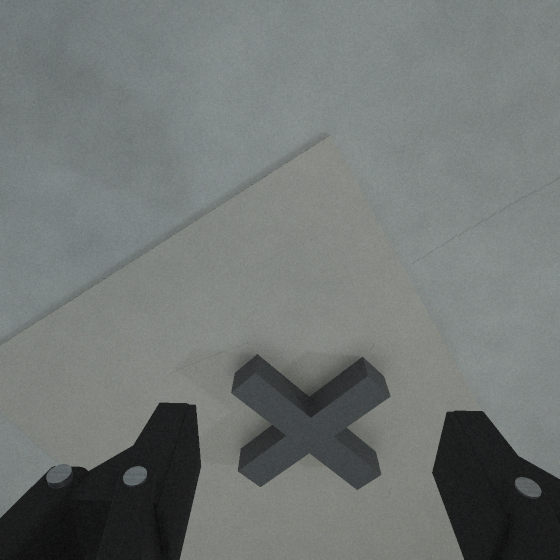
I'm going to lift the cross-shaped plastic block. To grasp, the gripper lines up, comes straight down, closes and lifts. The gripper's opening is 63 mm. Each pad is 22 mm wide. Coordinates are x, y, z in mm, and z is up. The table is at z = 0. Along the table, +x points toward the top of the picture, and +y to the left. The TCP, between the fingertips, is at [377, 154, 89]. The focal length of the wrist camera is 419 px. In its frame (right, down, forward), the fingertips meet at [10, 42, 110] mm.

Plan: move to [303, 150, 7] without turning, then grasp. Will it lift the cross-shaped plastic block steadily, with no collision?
Yes.

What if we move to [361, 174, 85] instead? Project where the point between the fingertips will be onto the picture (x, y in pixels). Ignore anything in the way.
[245, 470]

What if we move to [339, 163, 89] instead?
[283, 532]

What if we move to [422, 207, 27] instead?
[162, 208]
